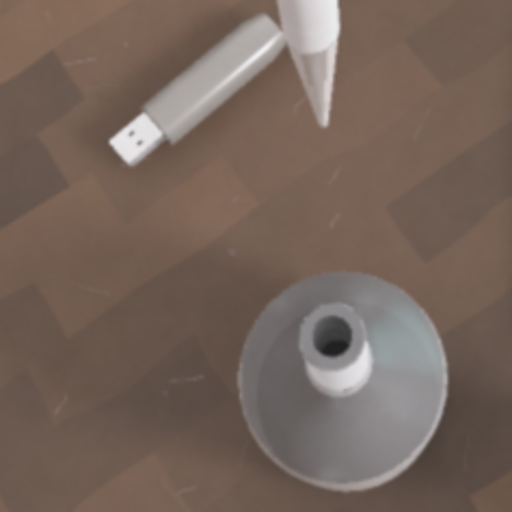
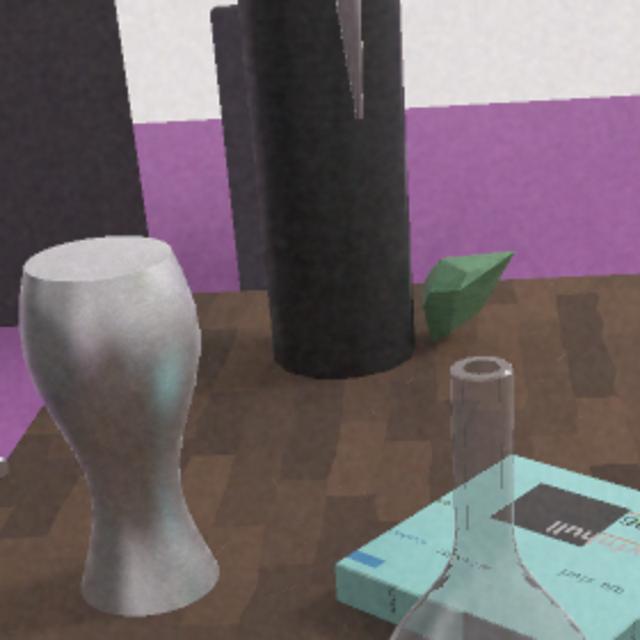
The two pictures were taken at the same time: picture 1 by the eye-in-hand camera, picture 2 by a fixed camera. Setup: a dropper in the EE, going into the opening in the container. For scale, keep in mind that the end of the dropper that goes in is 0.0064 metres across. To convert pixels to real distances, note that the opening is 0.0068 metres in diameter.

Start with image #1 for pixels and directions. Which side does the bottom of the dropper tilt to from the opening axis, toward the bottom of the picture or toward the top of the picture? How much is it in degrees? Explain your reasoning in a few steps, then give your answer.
Bottom at (323, 122)
30 mm back along its center line: (312, 42)
If it were straight, that would be at (313, 52)
The difference has a component of 10.4 px toward the top of the picture
At about 7.72 px/mm, that's 10.4 / 7.72 = 1.3 mm
Its top leans asin(1.3 / 30) = 2° that way, so its bottom points toward the bottom of the picture
So: 2° down
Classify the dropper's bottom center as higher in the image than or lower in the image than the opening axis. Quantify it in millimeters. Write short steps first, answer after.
Bottom at (323, 122), opening at (332, 336)
Gap along the axis ≈ 42.1 mm
Pushed straight in, it lands at (332, 191)
Its miss has a component of 145.2 px toward the top of the picture
Scale that way ≈ 5.88 px/mm
Offset = 145.2 / 5.88 = 24.7 mm
So: 24.7 mm higher
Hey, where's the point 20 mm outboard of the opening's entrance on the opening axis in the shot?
(327, 319)
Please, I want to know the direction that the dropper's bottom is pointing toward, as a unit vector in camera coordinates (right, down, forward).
[0.02, 0.42, 0.91]
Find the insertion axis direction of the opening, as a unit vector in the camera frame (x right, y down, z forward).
[0.01, 0.38, 0.93]
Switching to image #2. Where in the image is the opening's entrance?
(481, 367)
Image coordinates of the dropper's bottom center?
(359, 118)
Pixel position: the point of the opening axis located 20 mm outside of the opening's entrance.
(479, 259)
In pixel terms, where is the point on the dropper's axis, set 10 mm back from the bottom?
(354, 59)
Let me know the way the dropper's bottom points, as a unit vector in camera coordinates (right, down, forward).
[0.11, 0.88, 0.46]
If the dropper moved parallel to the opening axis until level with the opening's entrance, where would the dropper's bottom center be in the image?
(373, 343)
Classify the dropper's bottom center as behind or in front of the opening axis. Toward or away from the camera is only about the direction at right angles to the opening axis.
Behind
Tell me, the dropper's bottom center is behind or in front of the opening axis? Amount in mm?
14.7 mm behind
